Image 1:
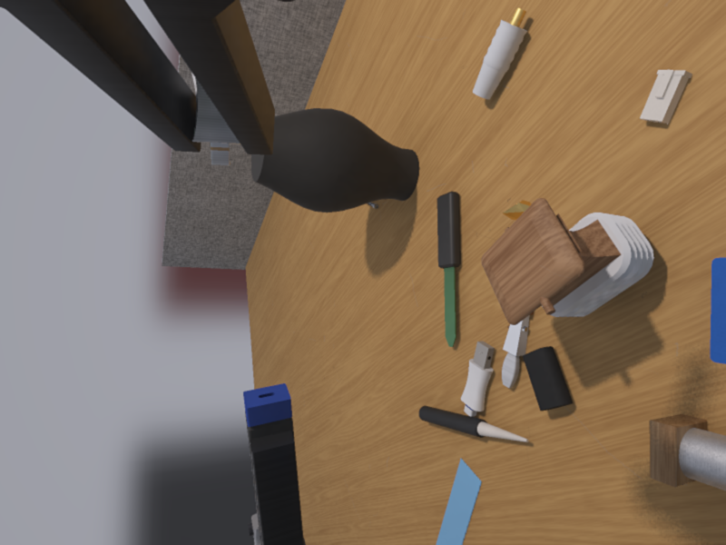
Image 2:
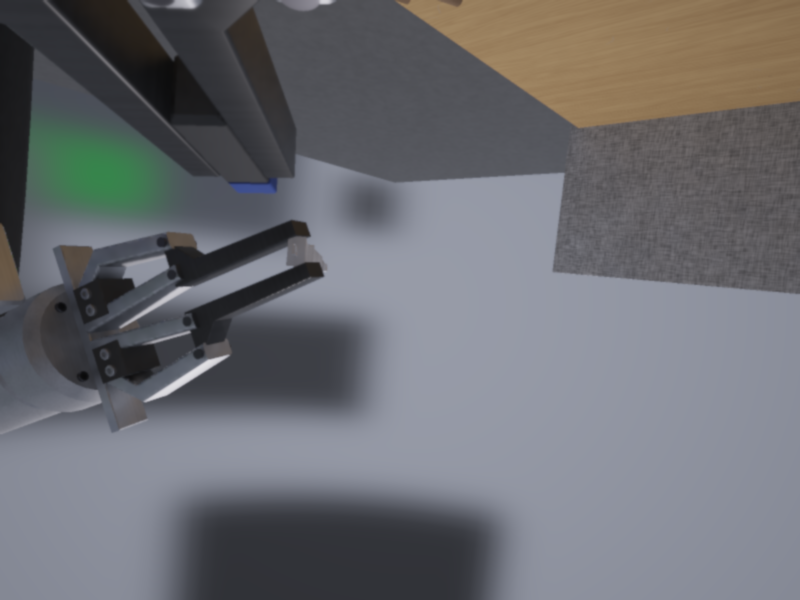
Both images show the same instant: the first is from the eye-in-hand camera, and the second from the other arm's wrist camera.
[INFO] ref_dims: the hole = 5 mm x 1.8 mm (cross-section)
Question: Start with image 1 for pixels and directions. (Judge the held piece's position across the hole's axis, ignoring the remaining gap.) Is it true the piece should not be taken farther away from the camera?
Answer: No

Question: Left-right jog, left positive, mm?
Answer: -5 mm

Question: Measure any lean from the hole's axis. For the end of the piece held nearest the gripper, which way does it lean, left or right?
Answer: right
